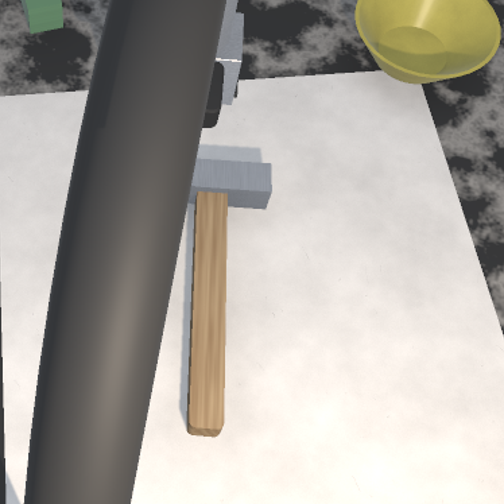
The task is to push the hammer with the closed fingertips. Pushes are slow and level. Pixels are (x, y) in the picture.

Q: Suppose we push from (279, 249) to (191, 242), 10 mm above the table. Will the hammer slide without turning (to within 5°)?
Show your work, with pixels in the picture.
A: In the picture, it goes mostly left.
The center of mass is at (215, 195).
The push's line passes below the center of mass.
Pushing left, below the center of mass, turns it clockwise.
Answer: No
